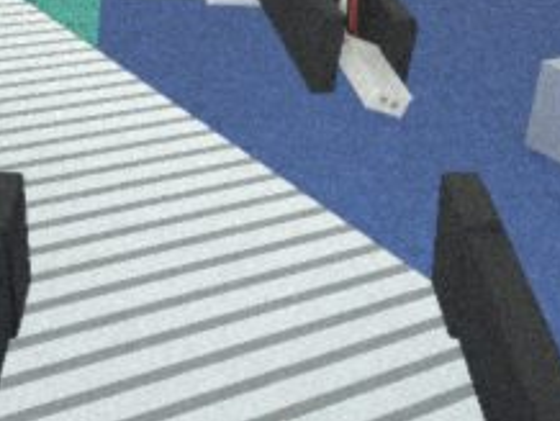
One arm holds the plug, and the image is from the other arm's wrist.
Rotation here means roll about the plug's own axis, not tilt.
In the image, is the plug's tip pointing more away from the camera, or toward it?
toward
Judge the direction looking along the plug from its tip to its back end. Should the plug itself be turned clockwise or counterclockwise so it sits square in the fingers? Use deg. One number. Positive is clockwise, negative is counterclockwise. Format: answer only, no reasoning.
-18.2
